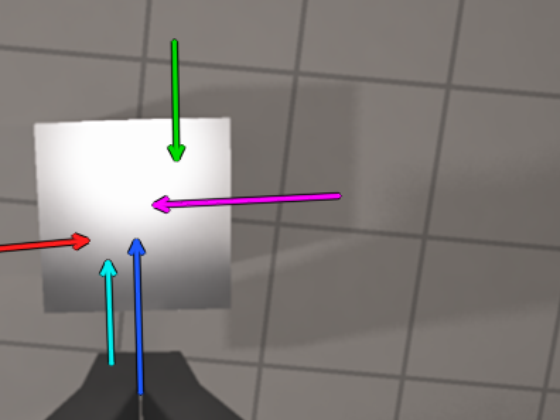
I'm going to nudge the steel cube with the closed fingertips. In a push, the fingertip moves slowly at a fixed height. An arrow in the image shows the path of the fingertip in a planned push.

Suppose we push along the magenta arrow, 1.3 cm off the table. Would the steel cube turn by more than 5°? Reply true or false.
false
